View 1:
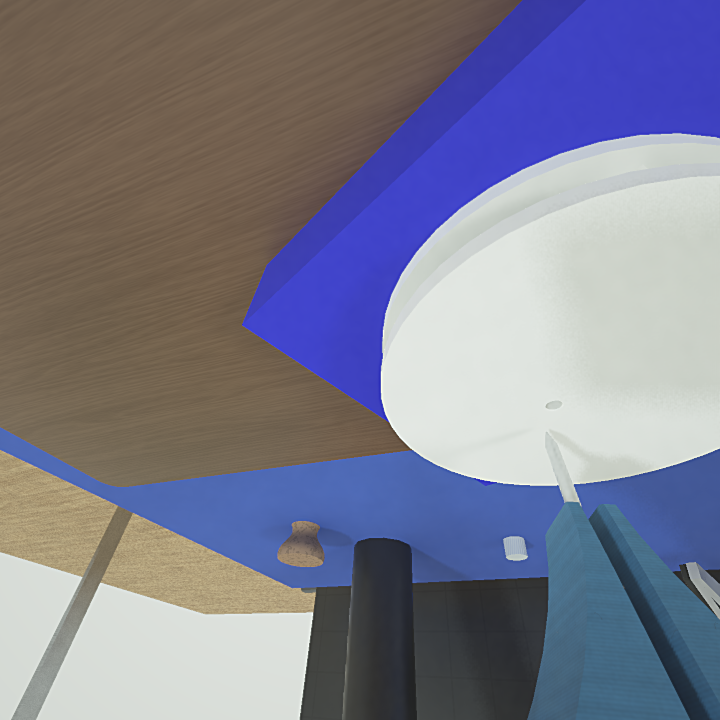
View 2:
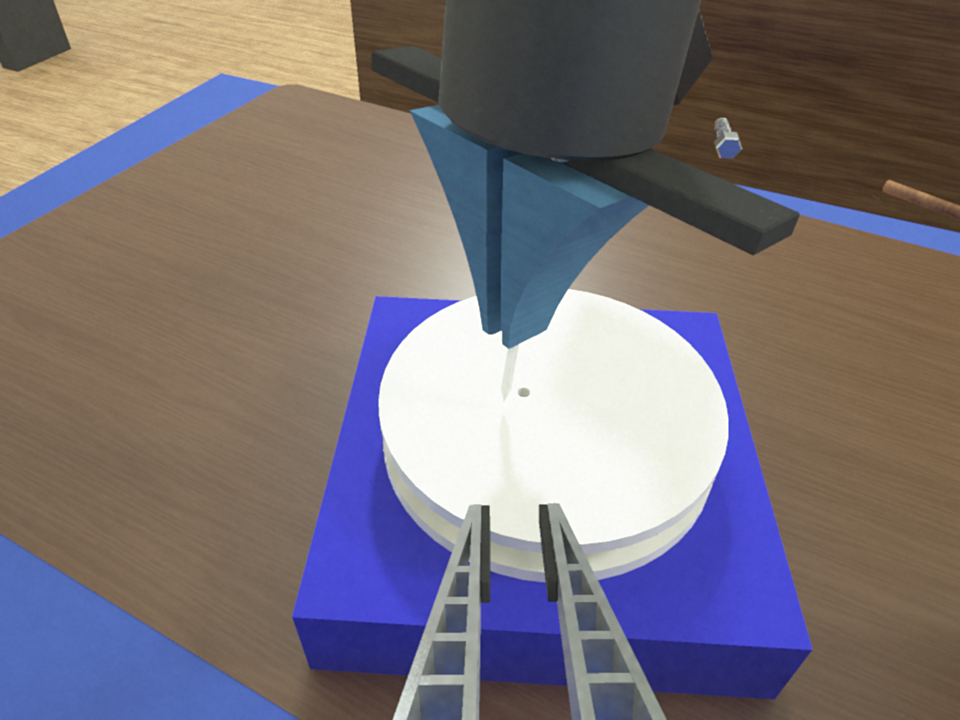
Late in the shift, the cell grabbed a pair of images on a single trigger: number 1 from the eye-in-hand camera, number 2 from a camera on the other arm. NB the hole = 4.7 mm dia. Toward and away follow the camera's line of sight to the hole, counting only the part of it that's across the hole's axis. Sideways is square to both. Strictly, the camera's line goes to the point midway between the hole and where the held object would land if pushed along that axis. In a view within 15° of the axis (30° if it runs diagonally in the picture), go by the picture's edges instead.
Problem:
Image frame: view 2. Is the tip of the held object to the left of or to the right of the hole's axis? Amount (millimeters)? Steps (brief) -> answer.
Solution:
Tip at (503, 401), hole at (523, 392)
Gap along the axis ≈ 2.8 mm
Pushed straight in, it lands at (503, 407)
Its miss has a component of 19.1 px to the left
Scale that way ≈ 2.9 px/mm
Offset = 19.1 / 2.9 = 6.6 mm
So: 6.6 mm left

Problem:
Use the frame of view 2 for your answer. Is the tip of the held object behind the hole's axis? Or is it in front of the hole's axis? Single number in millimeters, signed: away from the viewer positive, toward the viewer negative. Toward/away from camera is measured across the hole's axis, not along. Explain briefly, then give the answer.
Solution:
View 2: tip at (503, 401), hole at (523, 392)
View 1: tip at (546, 432), hole at (554, 405)
Let g be the gap along the axis, d the offset away from view 2's camera, and s the offset to the right in view 2
s ≈ -6.6 mm
In view 2 it looks -3.7 mm out along the axis: 0.69 g + 0.72 d + 0.01 s = -3.7
In view 1 it looks 7.4 mm out along the axis: 0.83 g - 0.55 d - 0.13 s = 7.4
Solving: g = 2.8 mm, d = -7.7 mm
So: -7.7

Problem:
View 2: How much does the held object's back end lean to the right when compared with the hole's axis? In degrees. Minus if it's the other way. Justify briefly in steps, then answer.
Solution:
Tip at (503, 401)
20 mm back along its center line: (511, 354)
If it were straight, that would be at (506, 358)
The difference has a component of 5.0 px to the right
At about 3.13 px/mm, that's 5.0 / 3.13 = 1.6 mm
Its back end leans asin(1.6 / 20) = 5° that way, so its tip points to the left
So: 5

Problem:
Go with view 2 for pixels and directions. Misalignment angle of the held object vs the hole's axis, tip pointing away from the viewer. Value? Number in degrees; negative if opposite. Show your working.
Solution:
If it were straight, the held object would be seen about 43° from end-on
It's seen about 50° from end-on
Its back end leans 50 - 43 = 7° away from the viewer, so its tip points toward the viewer
So: -7
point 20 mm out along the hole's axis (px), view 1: (574, 465)
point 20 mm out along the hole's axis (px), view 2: (527, 350)
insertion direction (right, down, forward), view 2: [-0.02, 0.72, 0.69]
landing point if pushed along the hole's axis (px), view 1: (543, 424)
